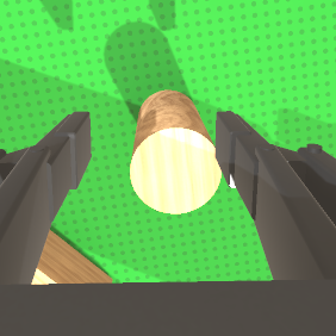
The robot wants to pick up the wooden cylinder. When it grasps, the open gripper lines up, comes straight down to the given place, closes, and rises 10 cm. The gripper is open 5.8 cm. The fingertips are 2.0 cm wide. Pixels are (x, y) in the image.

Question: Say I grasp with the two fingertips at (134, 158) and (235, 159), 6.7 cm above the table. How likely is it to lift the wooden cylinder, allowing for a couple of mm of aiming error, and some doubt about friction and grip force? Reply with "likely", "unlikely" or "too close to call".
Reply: too close to call
